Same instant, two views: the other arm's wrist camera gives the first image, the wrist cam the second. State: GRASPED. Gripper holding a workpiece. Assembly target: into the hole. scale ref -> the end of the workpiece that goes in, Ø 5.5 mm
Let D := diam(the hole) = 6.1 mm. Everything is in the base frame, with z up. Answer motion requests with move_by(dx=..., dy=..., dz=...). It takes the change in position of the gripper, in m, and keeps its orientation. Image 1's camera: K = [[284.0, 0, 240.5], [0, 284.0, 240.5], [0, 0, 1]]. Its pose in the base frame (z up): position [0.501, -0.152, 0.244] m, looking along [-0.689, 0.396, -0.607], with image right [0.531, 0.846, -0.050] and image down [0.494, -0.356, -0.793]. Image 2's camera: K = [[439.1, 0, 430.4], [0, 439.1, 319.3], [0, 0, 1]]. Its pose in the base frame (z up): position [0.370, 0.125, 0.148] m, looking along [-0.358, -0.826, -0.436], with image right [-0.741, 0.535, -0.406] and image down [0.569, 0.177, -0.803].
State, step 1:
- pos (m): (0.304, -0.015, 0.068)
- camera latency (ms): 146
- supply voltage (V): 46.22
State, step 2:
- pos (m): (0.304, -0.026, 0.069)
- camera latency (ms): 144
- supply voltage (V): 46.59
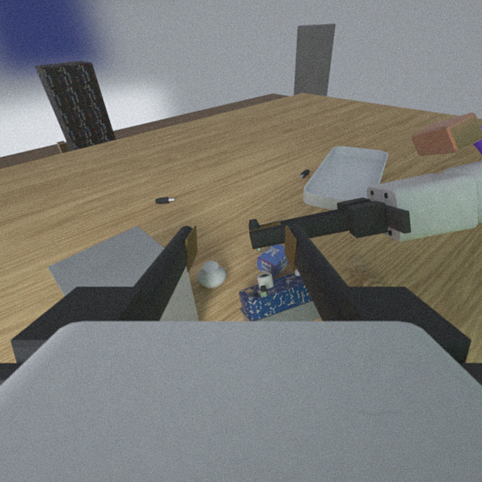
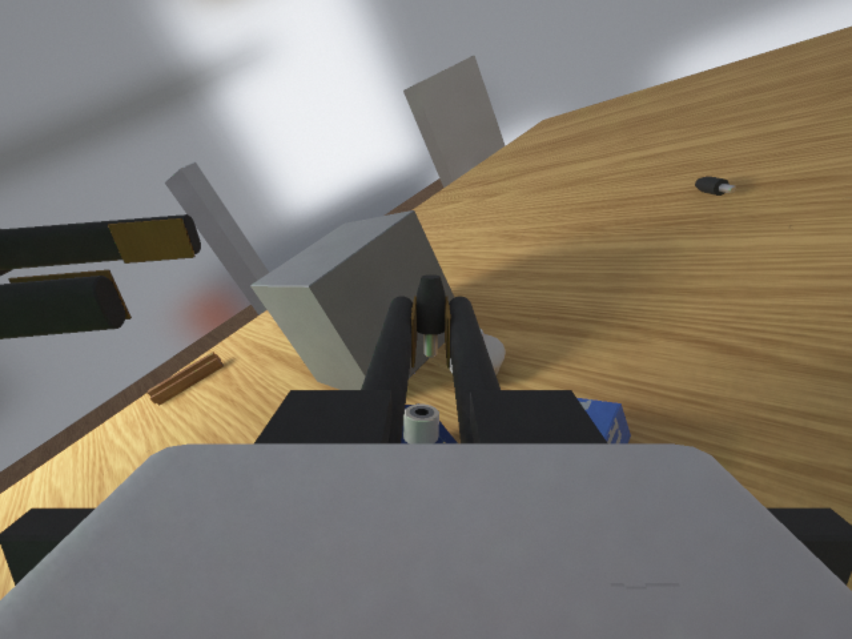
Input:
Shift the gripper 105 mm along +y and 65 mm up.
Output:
move_by(dx=0.000, dy=0.105, dz=0.065)
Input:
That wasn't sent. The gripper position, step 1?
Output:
(0.304, -0.015, 0.068)
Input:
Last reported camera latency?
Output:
144 ms
